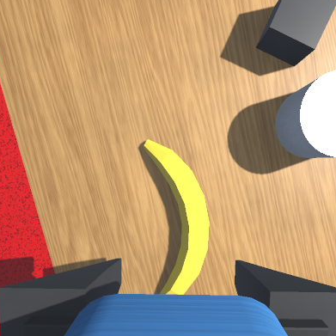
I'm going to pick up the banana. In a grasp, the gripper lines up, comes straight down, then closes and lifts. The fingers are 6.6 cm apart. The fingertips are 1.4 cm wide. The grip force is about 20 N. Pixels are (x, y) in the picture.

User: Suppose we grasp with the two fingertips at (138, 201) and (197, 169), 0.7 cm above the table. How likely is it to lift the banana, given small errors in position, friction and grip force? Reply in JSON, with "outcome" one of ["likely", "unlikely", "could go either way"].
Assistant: {"outcome": "likely"}
